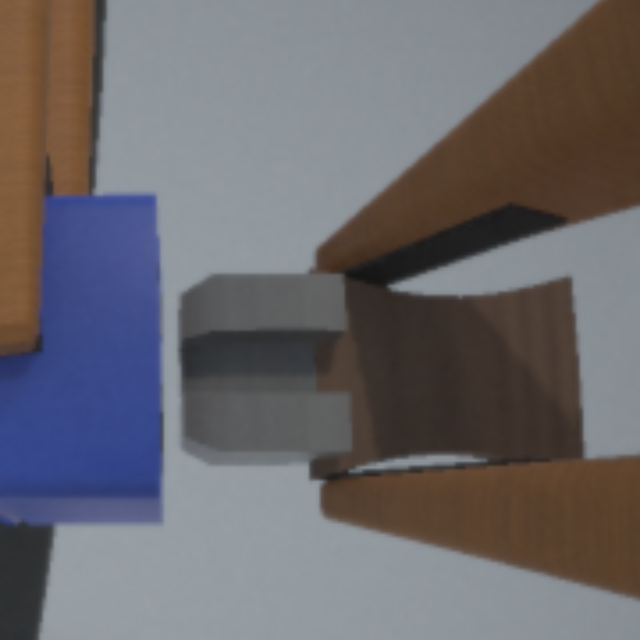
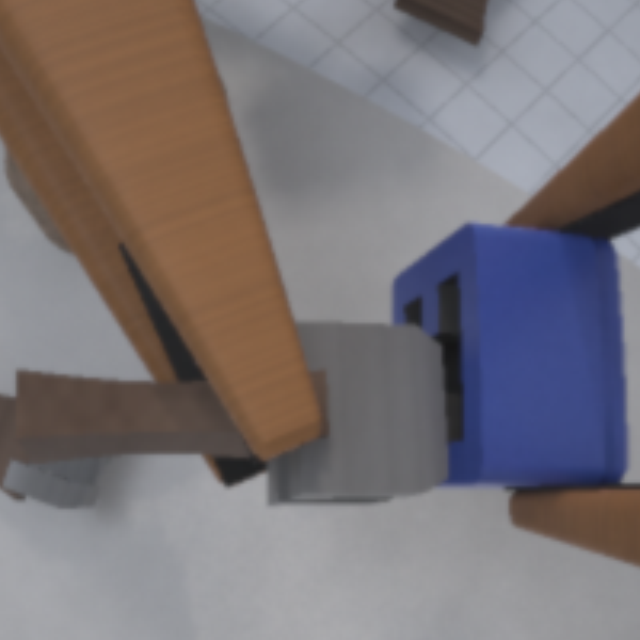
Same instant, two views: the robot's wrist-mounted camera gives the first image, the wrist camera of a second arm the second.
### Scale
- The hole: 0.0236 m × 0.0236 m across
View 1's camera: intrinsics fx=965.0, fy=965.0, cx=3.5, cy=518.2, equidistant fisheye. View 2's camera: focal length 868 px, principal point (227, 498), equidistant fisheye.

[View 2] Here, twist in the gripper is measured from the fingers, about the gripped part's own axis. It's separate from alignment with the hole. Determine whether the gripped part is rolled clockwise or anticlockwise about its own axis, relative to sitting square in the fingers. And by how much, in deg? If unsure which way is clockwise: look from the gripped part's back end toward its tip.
1° clockwise

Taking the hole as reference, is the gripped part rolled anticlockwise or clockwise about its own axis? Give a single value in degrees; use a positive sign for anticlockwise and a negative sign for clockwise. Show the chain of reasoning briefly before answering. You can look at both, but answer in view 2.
Across its tip, its midline runs from (417, 360) to (424, 484)
Matched to the hole, that would run from (419, 359) to (422, 484)
So it's rolled about 4° anticlockwise
Answer: 4

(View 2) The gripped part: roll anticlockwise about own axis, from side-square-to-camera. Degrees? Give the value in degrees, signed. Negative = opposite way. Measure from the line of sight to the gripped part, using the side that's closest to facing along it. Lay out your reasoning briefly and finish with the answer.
Across its tip, its midline runs from (417, 360) to (424, 484)
Square to the camera, that would run from (421, 359) to (420, 484)
So it's rolled about 9° anticlockwise
Answer: 9

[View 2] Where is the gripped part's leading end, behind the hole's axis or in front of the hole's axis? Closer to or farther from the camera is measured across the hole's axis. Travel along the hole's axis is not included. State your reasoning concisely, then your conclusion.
View 2: tip at (421, 421), hole at (431, 366)
View 1: tip at (180, 376), hole at (161, 373)
Let g be the gap along the axis, d the offset away from view 2's camera, and s the offset downward in view 2
s ≈ 8.2 mm
In view 2 it looks 1.2 mm out along the axis: 0.93 g + 0.36 d - 0.01 s = 1.2
In view 1 it looks 0.4 mm across the axis (down is positive): 0.93 d + 0.36 s = 0.4
Solving: g = 2.4 mm, d = -2.7 mm
Answer: In front

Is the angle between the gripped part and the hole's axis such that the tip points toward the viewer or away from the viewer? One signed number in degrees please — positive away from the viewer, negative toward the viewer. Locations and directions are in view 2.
1

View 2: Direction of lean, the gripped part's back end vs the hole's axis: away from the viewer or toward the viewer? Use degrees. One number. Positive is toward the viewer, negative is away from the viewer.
1

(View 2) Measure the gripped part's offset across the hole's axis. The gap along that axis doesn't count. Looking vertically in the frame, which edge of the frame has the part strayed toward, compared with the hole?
The bottom edge
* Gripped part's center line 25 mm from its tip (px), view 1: (362, 375)
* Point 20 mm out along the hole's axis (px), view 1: (318, 374)
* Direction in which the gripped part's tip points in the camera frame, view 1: [-0.99, 0.01, 0.16]
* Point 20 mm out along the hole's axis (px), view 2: (300, 361)
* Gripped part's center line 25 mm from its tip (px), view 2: (251, 420)
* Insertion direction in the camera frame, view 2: [0.99, 0.00, 0.13]
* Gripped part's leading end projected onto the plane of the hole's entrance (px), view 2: (436, 422)
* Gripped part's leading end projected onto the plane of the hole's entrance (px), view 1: (162, 376)

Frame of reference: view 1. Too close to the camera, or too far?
Too far.

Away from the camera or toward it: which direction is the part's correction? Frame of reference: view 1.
Toward the camera.
